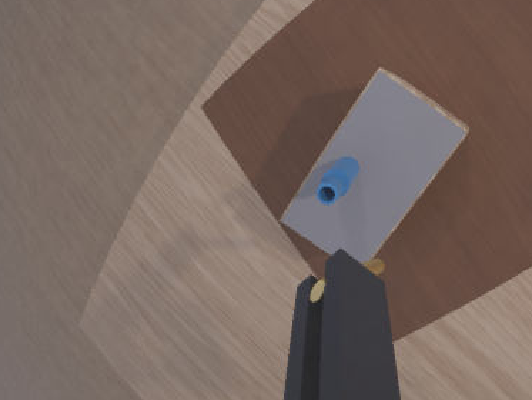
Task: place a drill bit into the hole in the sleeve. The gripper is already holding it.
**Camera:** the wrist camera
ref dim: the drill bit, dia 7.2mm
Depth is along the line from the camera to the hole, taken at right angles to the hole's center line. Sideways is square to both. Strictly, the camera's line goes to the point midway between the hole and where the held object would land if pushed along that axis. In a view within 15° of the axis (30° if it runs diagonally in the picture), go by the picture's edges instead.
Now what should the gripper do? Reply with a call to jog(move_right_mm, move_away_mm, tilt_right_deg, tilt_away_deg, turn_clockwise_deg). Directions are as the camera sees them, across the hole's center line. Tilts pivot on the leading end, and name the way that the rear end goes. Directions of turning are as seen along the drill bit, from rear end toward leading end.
jog(-33.9, -18.3, 15, 15, 0)
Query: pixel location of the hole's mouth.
(326, 194)
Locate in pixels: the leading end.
(376, 265)
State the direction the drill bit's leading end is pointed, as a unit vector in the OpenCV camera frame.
[0.25, 0.01, 0.97]
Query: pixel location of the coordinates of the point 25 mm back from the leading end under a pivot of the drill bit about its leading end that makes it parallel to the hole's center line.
(370, 293)
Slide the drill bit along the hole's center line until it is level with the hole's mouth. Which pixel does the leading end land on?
(378, 256)
